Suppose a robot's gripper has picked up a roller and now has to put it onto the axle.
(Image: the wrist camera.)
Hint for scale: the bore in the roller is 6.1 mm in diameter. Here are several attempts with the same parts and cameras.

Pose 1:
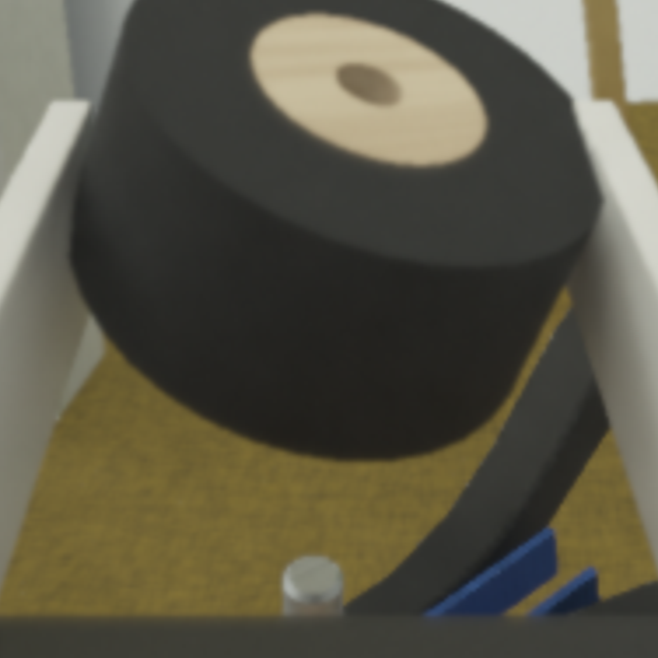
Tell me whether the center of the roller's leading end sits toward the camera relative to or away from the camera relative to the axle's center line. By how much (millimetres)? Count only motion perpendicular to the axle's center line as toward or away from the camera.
away, 2 mm
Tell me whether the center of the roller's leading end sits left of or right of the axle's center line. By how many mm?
left, 1 mm
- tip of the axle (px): (313, 574)
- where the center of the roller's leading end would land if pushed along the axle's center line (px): (301, 559)

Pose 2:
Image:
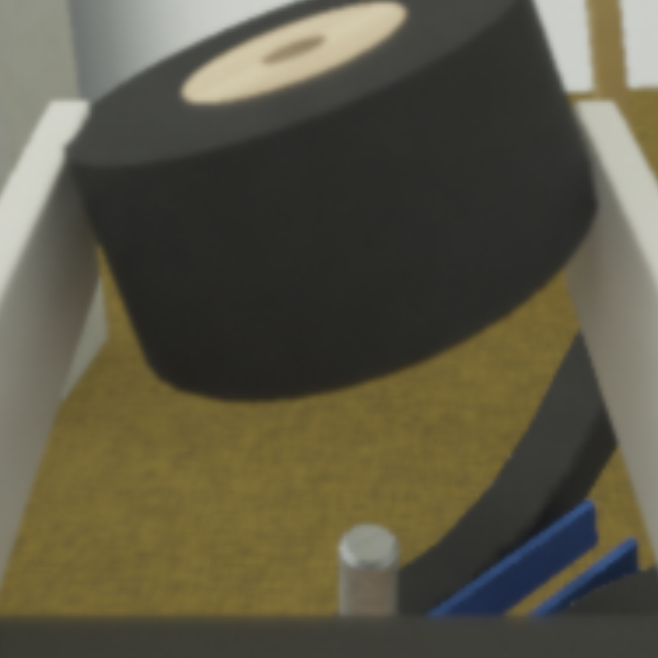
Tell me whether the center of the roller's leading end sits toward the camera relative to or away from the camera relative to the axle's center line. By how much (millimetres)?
toward, 3 mm
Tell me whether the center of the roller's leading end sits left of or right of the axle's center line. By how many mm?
0 mm
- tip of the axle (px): (369, 542)
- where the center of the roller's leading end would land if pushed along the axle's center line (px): (368, 566)

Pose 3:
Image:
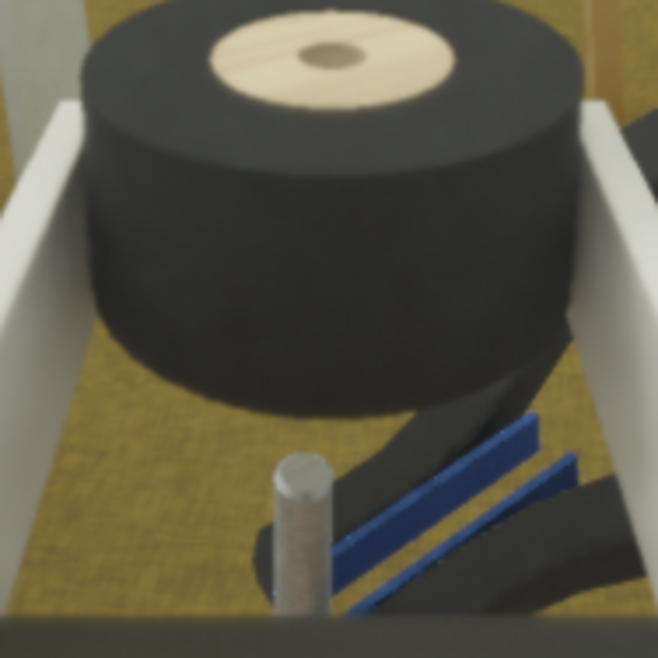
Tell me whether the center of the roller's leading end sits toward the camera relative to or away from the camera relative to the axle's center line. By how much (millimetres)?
0 mm
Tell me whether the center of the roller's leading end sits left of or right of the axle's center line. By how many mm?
right, 2 mm
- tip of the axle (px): (303, 472)
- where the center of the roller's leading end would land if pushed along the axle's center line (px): (327, 472)

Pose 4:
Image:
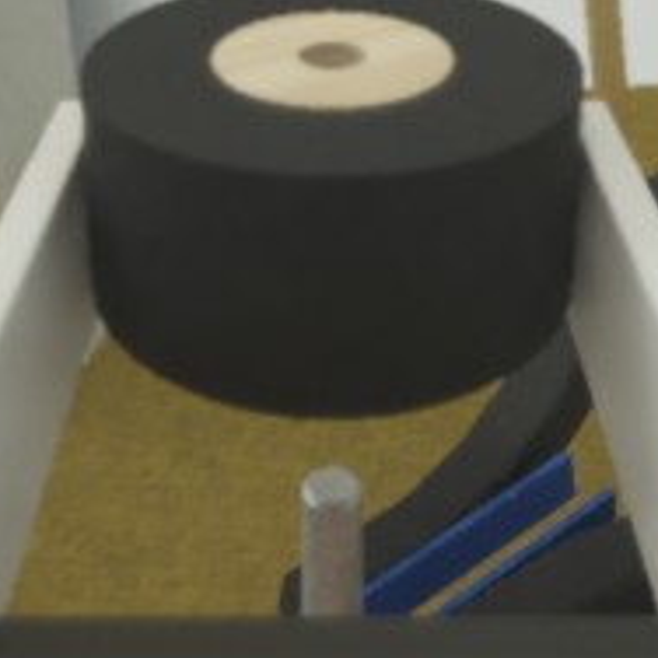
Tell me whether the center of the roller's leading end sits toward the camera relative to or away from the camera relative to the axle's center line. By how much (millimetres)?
0 mm
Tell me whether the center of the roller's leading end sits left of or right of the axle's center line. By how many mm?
0 mm
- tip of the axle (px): (332, 484)
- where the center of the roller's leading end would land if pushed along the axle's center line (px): (332, 484)

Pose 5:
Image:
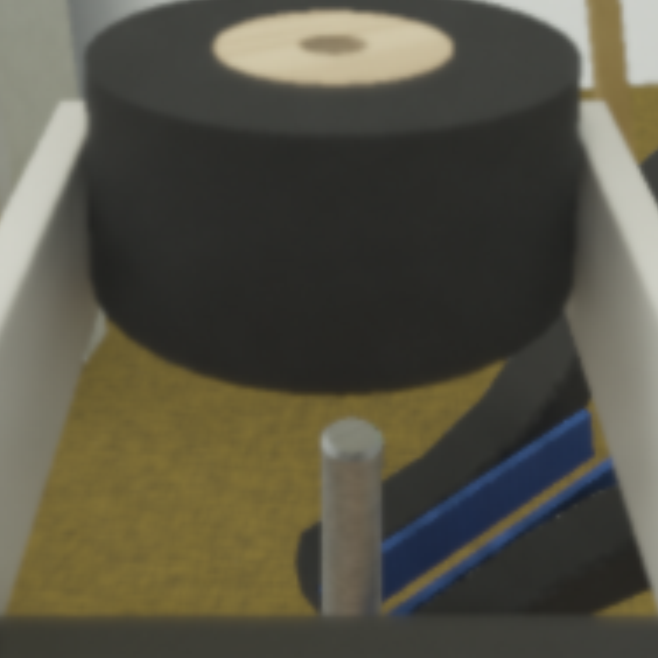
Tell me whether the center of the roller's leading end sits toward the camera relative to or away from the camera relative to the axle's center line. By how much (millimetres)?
0 mm
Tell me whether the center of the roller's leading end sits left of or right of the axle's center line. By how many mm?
left, 2 mm
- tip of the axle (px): (352, 435)
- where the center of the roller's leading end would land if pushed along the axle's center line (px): (332, 436)

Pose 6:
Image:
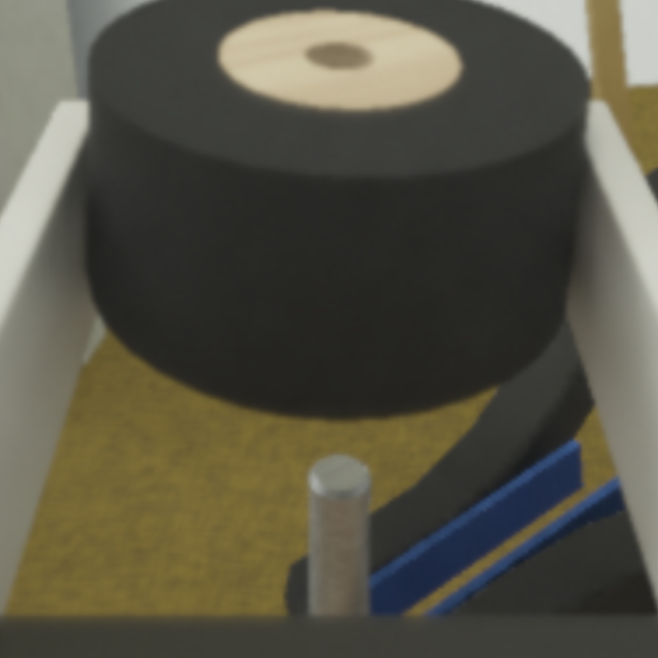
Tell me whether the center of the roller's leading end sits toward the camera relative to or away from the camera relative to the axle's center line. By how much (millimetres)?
away, 1 mm
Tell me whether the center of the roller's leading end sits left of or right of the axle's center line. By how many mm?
left, 1 mm
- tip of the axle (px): (339, 472)
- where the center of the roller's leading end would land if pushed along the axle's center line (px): (328, 466)

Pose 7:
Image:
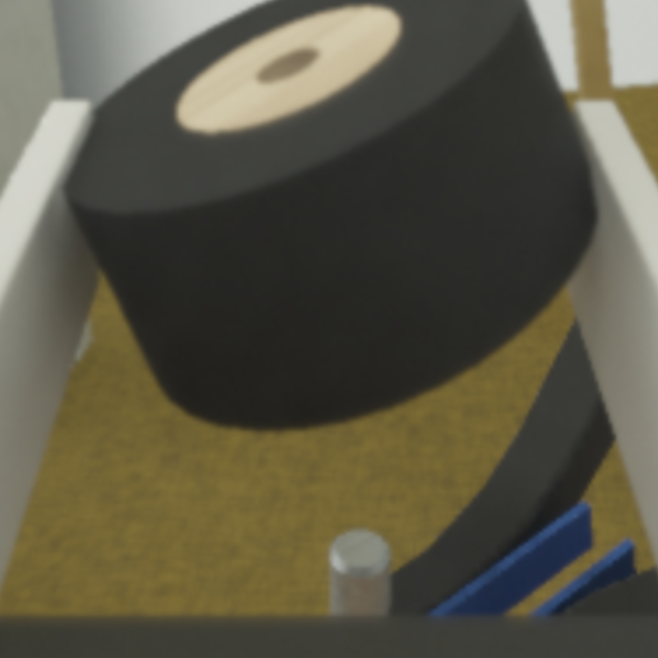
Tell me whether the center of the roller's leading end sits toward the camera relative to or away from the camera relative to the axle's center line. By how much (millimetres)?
away, 1 mm
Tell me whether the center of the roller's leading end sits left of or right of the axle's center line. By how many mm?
right, 1 mm
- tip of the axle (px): (360, 548)
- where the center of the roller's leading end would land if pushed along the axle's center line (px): (371, 542)

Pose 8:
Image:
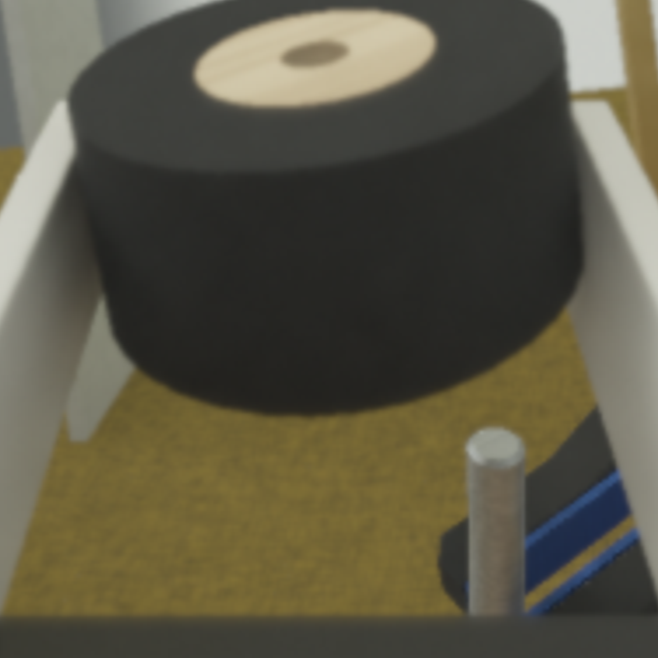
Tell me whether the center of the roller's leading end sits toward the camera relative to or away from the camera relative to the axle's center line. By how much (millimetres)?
toward, 9 mm
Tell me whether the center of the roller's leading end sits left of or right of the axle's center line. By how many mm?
left, 14 mm
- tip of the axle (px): (495, 443)
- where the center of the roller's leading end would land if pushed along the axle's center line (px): (355, 506)
